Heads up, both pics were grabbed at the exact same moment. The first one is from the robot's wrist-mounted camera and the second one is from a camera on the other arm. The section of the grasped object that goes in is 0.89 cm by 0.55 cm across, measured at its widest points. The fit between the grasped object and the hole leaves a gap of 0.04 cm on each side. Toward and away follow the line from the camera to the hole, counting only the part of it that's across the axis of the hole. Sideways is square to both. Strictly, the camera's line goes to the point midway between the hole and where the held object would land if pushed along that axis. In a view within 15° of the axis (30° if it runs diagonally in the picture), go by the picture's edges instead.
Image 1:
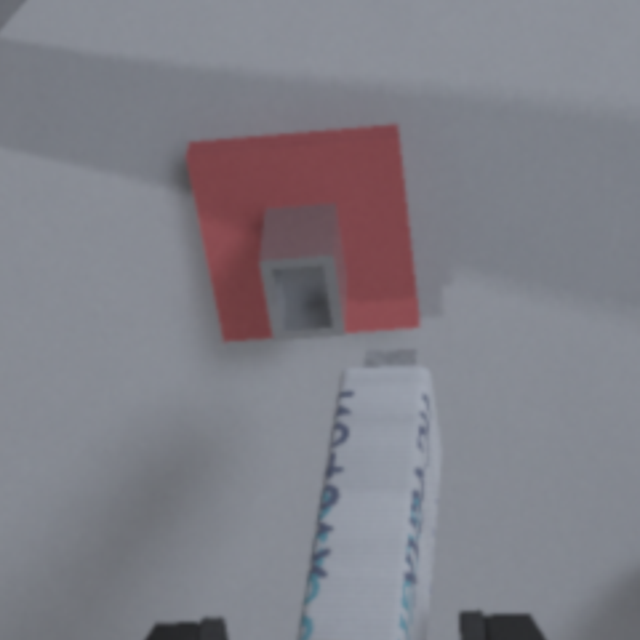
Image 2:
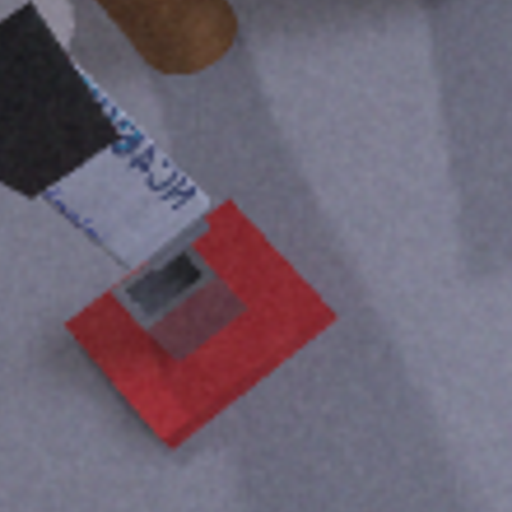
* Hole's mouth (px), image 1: x=303, y=298
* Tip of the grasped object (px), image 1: x=396, y=379
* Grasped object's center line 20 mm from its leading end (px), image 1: x=378, y=528
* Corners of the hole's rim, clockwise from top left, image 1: x=272, y=269, x=323, y=265, x=332, y=327, x=283, y=331
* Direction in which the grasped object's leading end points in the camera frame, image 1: [0.13, -0.56, 0.82]
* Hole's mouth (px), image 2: x=163, y=283
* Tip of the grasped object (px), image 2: x=174, y=238
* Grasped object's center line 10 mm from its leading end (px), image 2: x=131, y=199
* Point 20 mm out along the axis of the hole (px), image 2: x=96, y=216
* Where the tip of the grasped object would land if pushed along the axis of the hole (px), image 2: x=242, y=310
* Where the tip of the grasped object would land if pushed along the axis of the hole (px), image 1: x=394, y=255
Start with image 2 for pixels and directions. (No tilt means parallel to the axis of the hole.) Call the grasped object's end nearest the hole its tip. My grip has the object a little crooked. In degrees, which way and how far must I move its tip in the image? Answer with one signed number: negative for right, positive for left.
2.4°
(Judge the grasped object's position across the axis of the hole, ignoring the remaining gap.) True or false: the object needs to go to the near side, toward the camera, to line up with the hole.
False
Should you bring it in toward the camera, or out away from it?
Out away from it
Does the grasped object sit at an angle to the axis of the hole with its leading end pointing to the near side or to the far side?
Near side
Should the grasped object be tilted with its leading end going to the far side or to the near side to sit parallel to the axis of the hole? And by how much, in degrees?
5.9° to the far side
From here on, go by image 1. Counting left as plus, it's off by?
-11.0 mm
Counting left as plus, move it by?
11.0 mm
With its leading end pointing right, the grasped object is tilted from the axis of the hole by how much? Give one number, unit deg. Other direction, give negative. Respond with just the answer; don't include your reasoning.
5.4
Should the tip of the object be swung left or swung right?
It should be swung left.
